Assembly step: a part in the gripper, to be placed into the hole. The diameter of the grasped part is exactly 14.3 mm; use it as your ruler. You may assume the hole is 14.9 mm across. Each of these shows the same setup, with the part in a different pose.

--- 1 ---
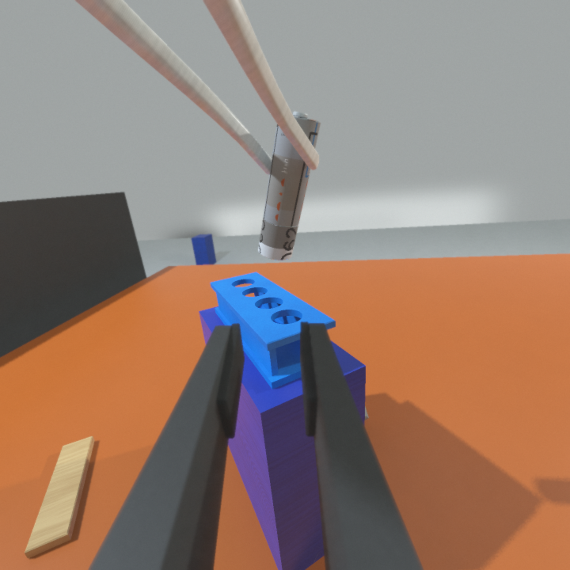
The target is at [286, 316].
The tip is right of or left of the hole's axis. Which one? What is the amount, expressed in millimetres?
left, 3 mm
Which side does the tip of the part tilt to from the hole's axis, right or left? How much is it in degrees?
left, 14.6°
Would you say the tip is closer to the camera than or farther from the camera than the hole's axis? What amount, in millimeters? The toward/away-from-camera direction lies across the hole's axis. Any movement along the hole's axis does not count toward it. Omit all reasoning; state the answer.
closer, 3 mm

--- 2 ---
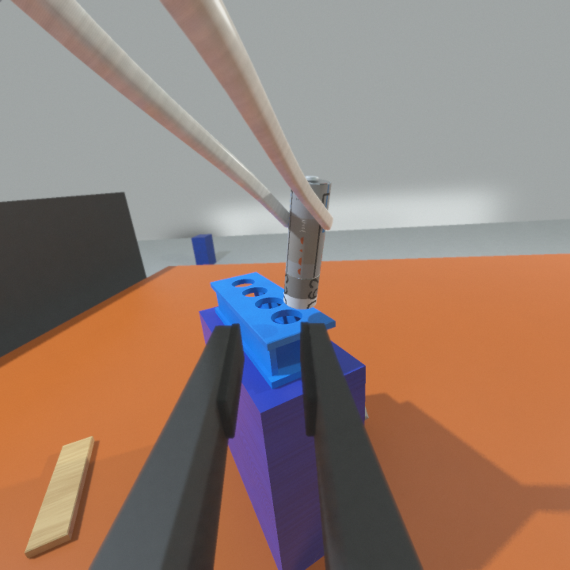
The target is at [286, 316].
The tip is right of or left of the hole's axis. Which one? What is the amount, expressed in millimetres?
right, 6 mm
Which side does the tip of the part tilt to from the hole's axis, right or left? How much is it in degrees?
left, 8.0°
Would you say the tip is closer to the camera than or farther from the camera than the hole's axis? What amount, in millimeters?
closer, 5 mm

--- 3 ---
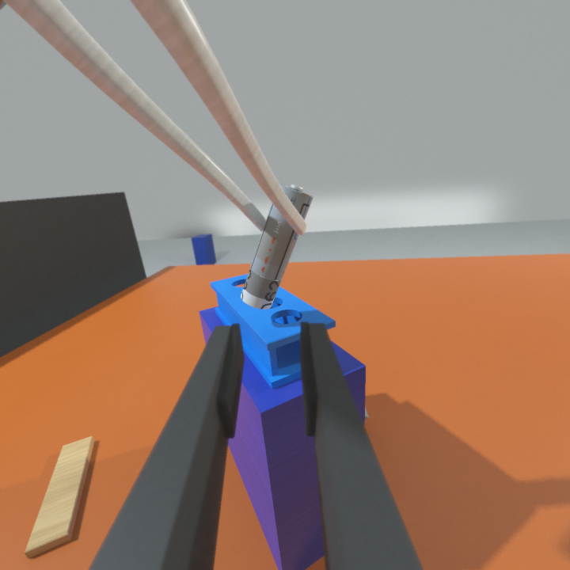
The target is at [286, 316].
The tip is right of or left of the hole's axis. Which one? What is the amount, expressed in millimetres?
left, 13 mm
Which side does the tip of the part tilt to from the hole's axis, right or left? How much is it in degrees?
left, 24.5°
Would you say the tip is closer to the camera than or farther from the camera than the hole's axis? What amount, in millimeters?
closer, 2 mm

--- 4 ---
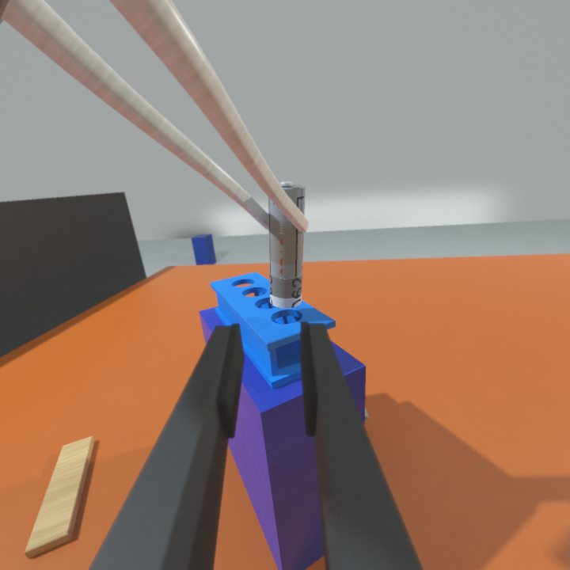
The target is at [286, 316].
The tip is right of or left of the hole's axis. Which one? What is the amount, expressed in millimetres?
0 mm
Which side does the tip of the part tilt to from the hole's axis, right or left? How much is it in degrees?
left, 4.7°
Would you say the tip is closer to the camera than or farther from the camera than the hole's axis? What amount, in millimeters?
0 mm

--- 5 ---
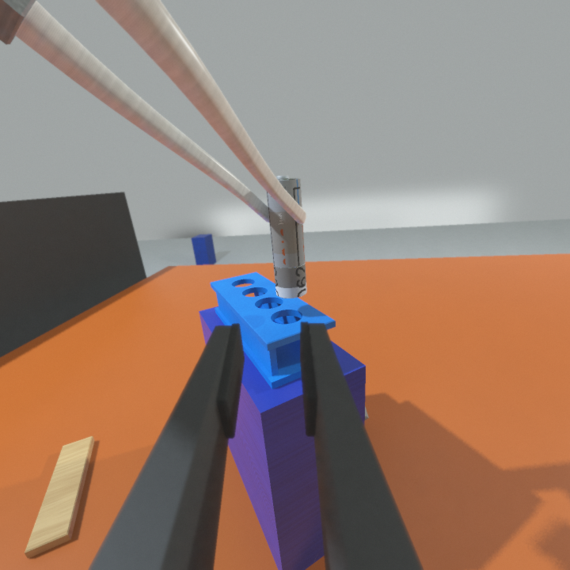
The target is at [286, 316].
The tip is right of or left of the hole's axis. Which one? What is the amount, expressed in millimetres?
right, 3 mm
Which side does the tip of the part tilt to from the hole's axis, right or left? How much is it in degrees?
0.0°
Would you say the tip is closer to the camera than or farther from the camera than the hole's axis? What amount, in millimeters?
farther, 4 mm

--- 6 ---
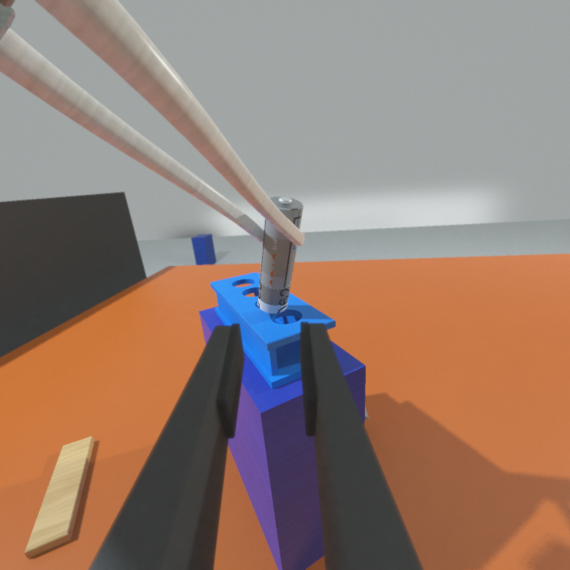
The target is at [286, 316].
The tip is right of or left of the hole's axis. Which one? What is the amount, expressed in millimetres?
left, 6 mm
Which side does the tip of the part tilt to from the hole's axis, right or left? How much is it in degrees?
left, 10.5°
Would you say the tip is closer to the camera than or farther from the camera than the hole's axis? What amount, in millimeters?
farther, 6 mm

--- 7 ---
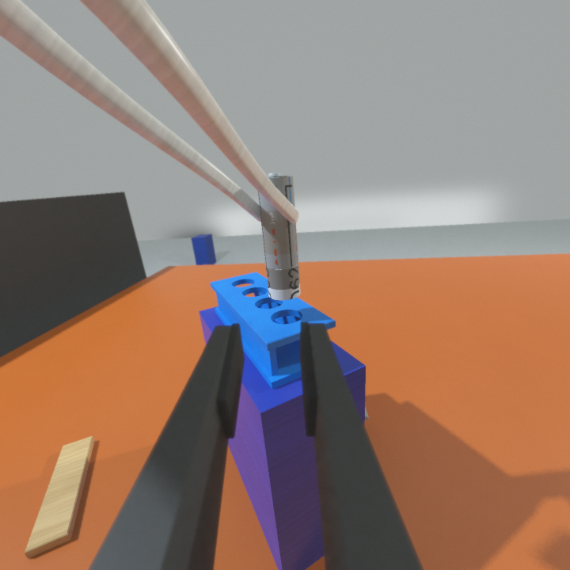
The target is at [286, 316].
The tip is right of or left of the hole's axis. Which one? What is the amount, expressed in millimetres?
0 mm
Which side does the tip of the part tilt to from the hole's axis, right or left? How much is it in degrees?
0.0°
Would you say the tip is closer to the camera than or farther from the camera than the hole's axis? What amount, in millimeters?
0 mm

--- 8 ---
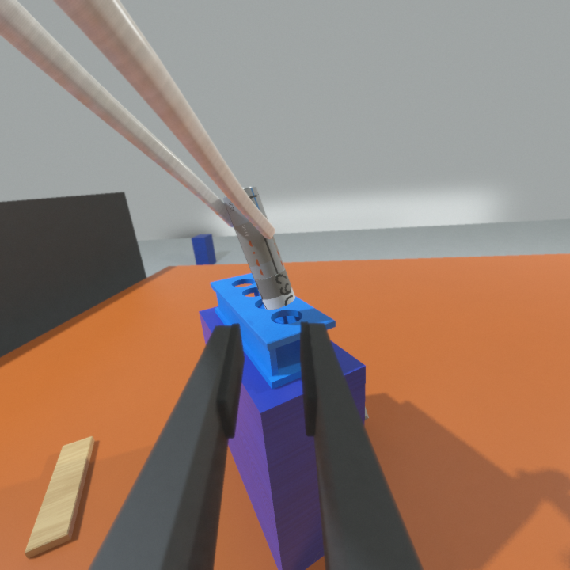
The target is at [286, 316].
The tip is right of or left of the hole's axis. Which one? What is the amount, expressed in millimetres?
left, 2 mm
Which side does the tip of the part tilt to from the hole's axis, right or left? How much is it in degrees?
right, 14.5°
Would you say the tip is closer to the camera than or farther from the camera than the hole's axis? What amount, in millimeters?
closer, 2 mm
